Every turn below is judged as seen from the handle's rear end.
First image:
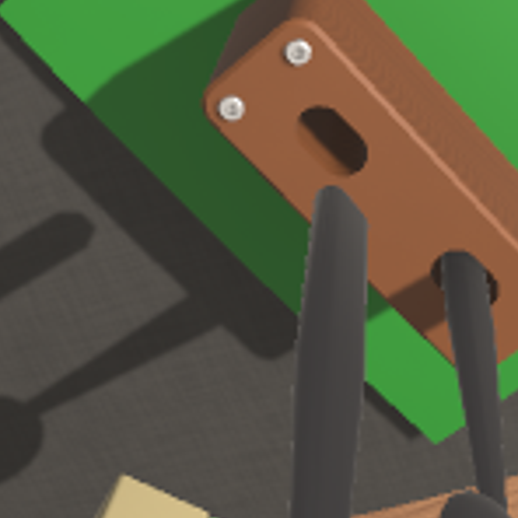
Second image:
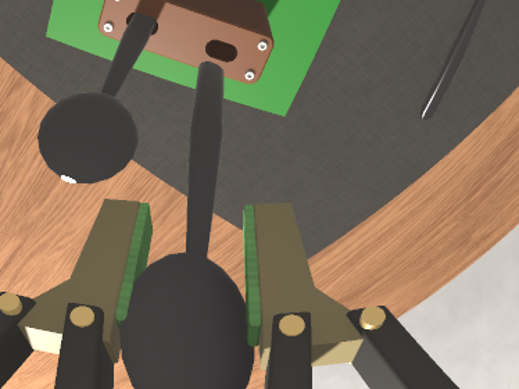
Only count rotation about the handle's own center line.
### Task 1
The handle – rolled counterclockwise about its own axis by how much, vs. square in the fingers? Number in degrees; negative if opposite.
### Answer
-23
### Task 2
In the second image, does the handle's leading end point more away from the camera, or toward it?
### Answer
away
